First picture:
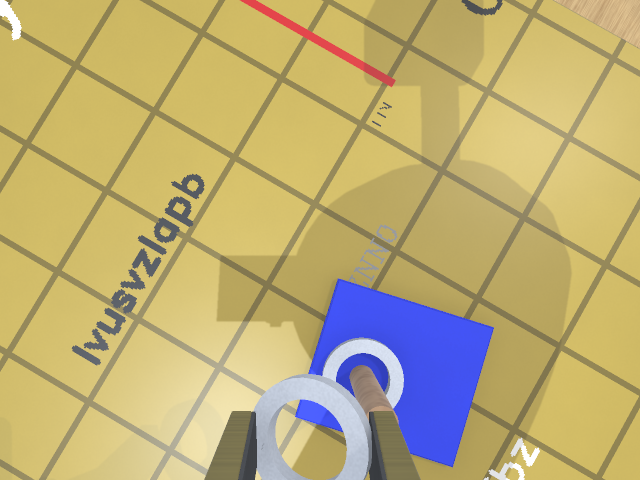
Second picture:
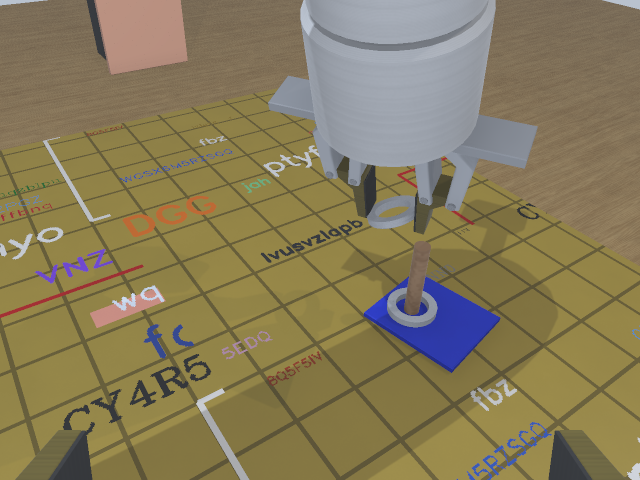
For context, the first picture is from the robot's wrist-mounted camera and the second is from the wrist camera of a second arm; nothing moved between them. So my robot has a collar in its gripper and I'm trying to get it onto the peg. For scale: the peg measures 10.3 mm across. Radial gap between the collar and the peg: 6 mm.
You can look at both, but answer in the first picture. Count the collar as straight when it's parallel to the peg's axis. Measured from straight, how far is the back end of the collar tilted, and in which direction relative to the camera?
5.5°, toward the camera

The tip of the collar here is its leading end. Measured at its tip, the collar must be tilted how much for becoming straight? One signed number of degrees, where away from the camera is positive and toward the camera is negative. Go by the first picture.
-5.5°

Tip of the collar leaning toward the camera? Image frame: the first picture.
No

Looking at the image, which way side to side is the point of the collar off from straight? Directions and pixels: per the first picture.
Right

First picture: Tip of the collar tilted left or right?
Right

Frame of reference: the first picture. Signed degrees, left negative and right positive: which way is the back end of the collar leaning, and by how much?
-21.3°

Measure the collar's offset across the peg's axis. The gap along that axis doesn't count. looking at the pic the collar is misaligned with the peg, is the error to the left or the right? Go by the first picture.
to the left

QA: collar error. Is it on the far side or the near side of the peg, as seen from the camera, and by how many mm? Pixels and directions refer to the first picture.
Near side, 6 mm

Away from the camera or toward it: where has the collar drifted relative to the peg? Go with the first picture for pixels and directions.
Toward it
